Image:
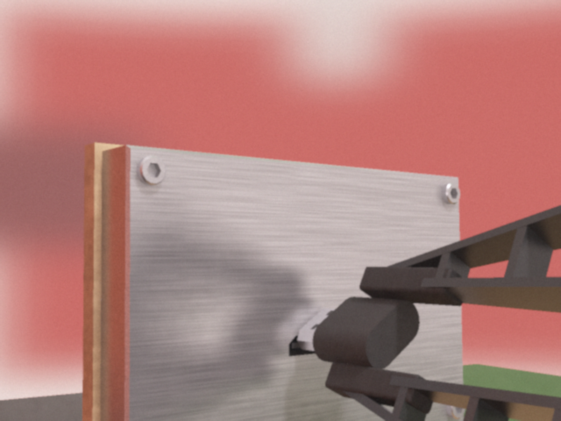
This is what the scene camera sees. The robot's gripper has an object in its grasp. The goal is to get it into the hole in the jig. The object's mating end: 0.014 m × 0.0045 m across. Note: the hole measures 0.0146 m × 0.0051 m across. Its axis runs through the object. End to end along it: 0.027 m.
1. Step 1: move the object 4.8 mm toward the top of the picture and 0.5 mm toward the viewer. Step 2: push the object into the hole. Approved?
Not yet. That move goes the wrong way. Turn the object 32° clockwise, as seen from its back end. Shift the object 4.8 mm toward the bottom of the picture and 0.5 mm toward the viewer. Then guide it straight in.
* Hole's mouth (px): x=310, y=344
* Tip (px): x=314, y=325
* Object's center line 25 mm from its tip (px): x=386, y=333
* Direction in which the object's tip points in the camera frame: [-0.64, 0.04, 0.77]
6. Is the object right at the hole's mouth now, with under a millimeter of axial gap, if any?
Yes
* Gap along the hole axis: 0.3 mm
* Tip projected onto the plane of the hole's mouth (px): x=313, y=325
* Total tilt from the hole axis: 1°
